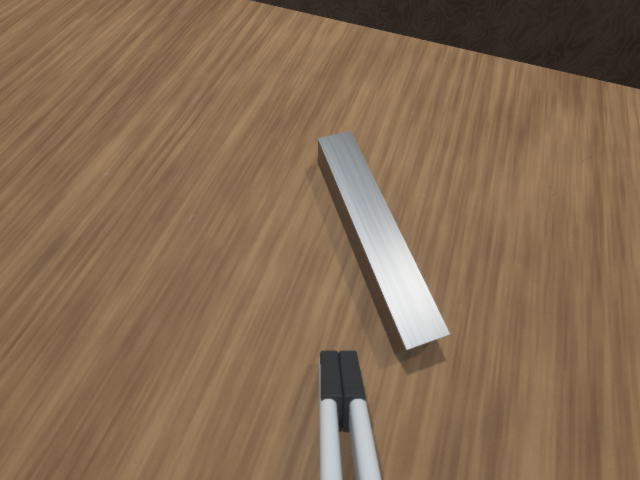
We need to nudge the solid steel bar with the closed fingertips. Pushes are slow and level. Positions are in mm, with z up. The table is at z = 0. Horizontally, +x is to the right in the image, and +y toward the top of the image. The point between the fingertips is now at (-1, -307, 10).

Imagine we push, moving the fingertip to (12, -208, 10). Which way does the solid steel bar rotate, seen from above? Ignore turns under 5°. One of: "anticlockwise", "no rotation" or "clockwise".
clockwise

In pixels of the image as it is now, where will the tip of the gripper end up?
(356, 188)

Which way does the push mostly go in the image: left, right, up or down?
up

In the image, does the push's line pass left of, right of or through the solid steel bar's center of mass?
Left of it

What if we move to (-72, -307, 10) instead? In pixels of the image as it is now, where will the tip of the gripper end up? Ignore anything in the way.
(183, 366)

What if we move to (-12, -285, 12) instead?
(315, 316)
